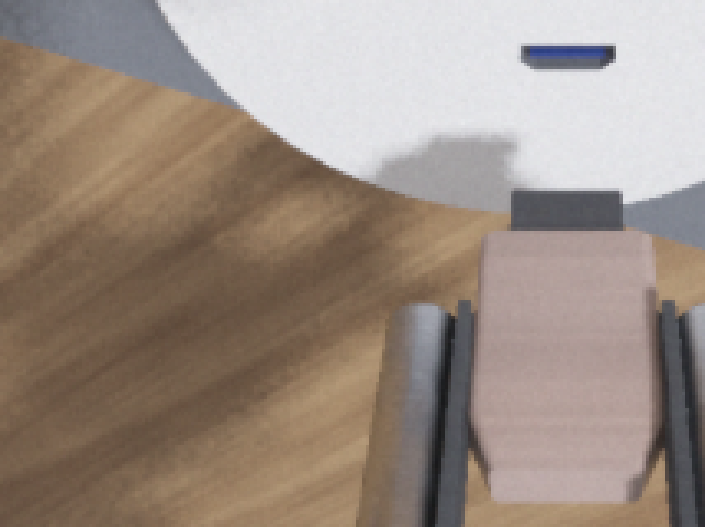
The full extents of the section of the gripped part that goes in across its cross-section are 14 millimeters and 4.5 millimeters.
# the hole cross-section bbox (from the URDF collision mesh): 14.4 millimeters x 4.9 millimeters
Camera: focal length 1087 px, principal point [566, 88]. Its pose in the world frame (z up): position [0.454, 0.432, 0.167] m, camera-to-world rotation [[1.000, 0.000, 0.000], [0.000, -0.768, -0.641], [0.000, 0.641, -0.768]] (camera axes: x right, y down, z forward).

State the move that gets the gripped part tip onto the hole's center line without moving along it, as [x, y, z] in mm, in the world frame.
[0.1, 0.0, 0.0]
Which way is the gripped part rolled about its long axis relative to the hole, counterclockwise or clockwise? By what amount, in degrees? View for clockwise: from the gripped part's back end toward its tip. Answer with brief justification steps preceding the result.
Across its tip, its midline runs from [512, 199] to [620, 199]
Matched to the hole, that would run from [512, 199] to [620, 199]
So it's rolled about 0°
So: 0°
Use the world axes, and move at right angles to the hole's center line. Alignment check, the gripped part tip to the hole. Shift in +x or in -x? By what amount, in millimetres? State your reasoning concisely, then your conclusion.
Move right ≈ 0.1 mm, along [1.00, 0.00, 0.00]
Move away from the camera ≈ 0.0 mm, along [0.00, -1.00, 0.00]
x: 0.1 × 1.0 + 0.0 × 0.0 = 0.1 mm
So: 0.1 mm +x
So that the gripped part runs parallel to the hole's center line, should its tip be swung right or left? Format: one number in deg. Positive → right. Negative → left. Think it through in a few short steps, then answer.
Tip at [566, 199]
30 mm back along its center line: [566, 399]
If it were straight, that would be at [566, 399]
The difference has a component of 0.0 px right
At about 9.28 px/mm, that's 0.0 / 9.28 = 0.0 mm
Its back end leans asin(0.0 / 30) = 0° that way
So: 0
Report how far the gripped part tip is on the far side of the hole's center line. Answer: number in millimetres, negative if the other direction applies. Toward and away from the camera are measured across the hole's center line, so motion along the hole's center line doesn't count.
0.0
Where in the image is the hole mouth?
[567, 57]
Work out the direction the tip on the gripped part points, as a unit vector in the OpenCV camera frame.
[0.00, -0.64, 0.77]
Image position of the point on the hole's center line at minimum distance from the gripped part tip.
[567, 199]
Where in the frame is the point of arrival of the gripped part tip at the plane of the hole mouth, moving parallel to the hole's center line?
[566, 57]
